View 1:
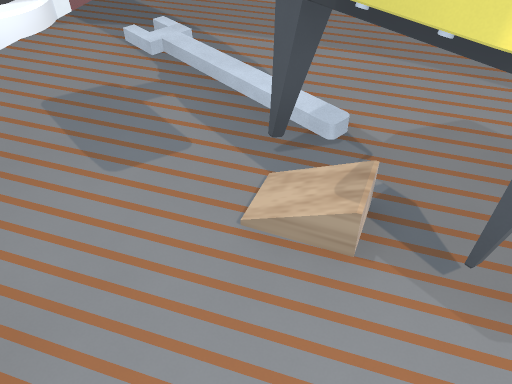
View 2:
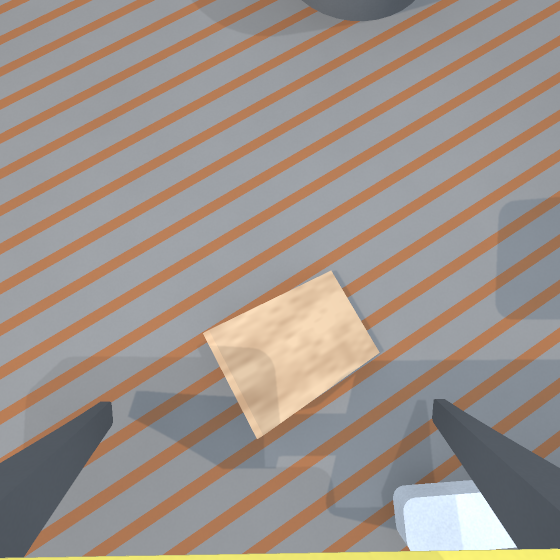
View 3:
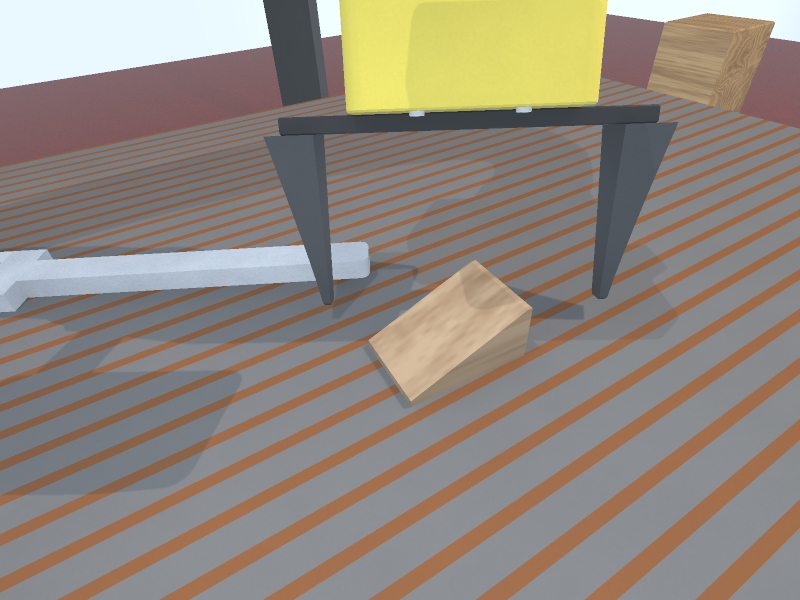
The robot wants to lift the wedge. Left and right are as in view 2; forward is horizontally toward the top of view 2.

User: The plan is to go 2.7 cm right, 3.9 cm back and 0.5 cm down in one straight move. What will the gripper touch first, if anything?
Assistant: The wrench
